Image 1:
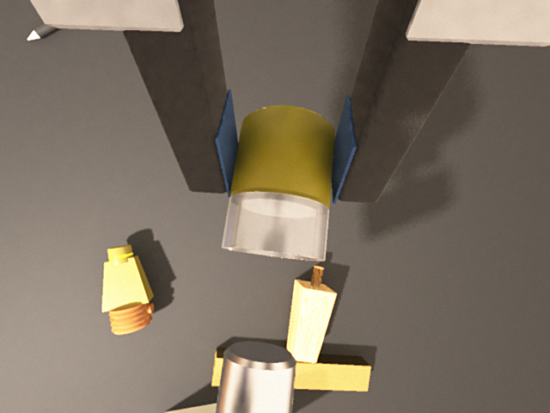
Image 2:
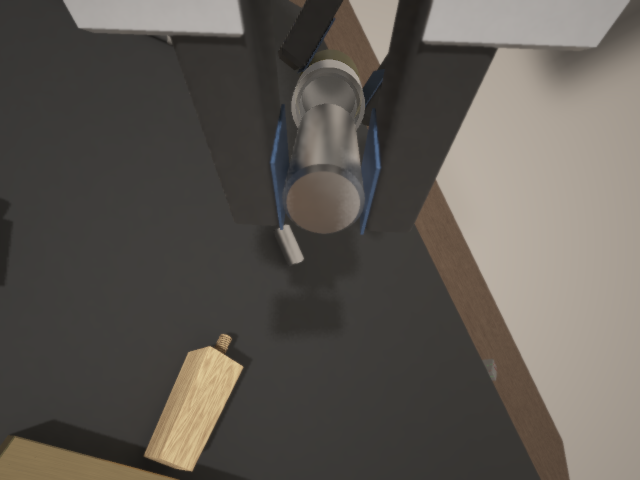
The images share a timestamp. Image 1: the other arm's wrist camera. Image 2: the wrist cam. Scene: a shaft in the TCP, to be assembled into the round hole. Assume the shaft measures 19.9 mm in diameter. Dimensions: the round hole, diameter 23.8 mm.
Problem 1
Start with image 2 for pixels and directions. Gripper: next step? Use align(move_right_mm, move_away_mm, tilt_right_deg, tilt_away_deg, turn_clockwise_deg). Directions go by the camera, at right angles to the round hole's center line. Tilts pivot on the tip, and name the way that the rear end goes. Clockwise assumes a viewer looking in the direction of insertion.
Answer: align(-0.1, 0.1, 0, 0, 0)
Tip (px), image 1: [261, 351]
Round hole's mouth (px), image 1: [272, 254]
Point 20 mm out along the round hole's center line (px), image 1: [264, 326]
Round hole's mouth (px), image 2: [327, 108]
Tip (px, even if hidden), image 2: [326, 132]
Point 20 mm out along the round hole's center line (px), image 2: [326, 126]
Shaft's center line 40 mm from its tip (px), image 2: [323, 194]
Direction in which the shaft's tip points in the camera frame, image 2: [0.05, -0.65, 0.75]
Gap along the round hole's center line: 26 mm
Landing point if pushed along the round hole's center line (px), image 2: [328, 108]
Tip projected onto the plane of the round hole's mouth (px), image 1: [272, 254]
